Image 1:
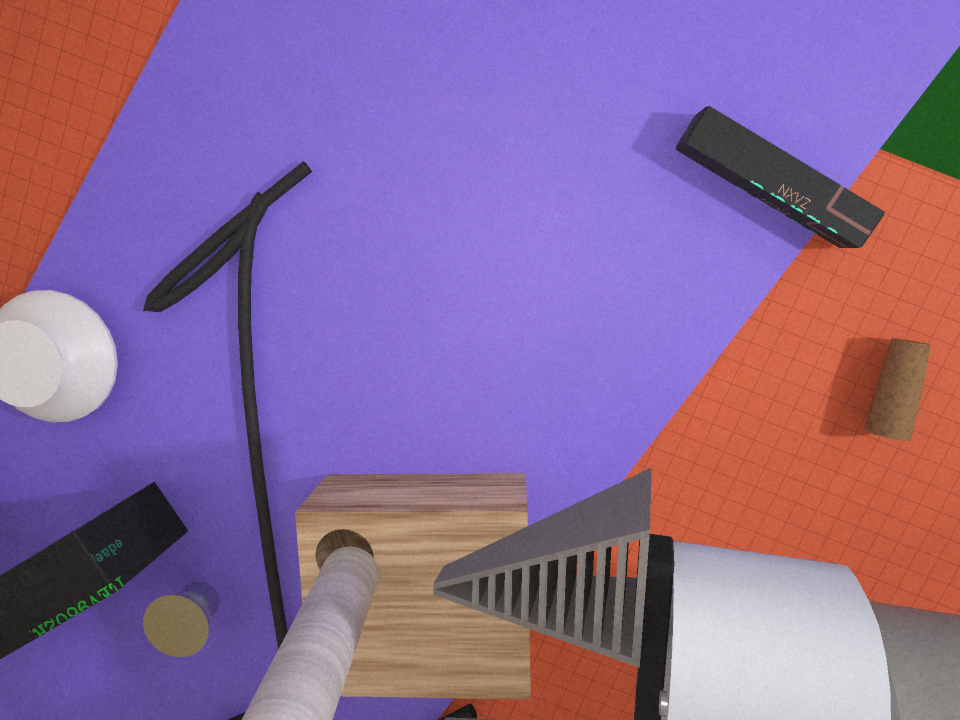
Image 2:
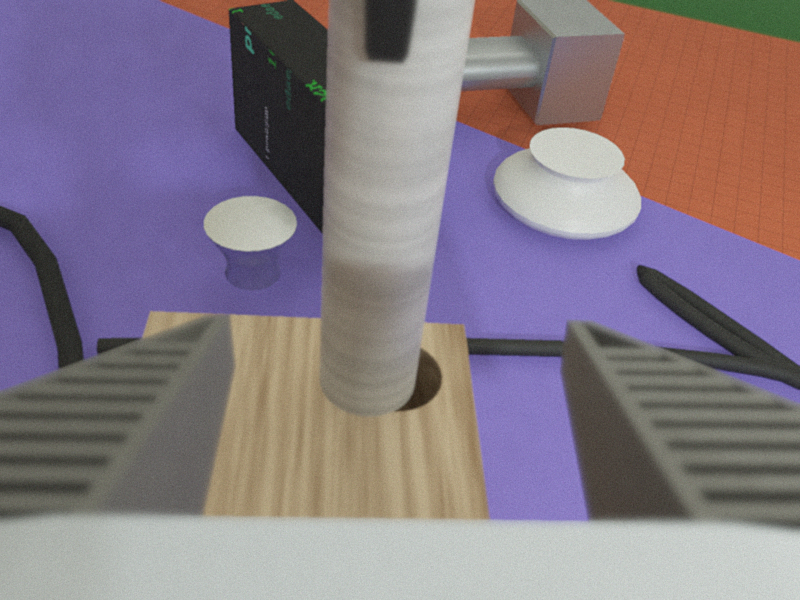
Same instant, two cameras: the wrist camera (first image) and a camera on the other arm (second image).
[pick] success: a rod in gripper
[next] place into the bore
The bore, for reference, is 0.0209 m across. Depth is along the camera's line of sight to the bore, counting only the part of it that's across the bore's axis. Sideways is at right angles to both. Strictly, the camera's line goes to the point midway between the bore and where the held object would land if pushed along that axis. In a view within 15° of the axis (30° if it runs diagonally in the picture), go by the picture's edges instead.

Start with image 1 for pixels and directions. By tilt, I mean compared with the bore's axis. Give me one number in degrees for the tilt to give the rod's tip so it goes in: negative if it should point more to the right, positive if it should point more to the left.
-2°
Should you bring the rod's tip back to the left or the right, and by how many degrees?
The right, 2°
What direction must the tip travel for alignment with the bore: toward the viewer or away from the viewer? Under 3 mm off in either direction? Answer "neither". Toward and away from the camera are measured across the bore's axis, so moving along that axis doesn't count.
toward
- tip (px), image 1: (350, 573)
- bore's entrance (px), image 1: (344, 557)
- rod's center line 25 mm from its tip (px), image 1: (333, 614)
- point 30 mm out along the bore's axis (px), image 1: (317, 604)
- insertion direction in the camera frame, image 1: [0.06, -0.16, 0.99]
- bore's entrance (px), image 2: (394, 374)
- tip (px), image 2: (367, 378)
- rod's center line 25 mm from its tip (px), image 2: (374, 293)
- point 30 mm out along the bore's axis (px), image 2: (406, 266)
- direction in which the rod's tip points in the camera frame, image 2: [-0.09, 0.71, 0.70]
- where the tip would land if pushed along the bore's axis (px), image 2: (367, 380)
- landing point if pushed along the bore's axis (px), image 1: (351, 572)
